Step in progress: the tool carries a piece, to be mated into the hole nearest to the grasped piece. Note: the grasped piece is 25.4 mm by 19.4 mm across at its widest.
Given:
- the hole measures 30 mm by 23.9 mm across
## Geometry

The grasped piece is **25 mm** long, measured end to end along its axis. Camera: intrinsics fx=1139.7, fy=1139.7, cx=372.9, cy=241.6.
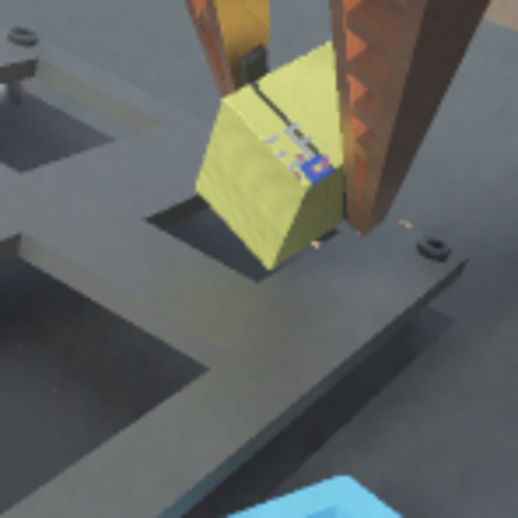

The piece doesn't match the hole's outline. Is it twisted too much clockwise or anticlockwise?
clockwise
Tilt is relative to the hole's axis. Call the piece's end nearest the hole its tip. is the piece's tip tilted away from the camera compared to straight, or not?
yes
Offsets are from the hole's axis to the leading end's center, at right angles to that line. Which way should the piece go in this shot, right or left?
It should go left.
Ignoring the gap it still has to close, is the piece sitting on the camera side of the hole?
Yes
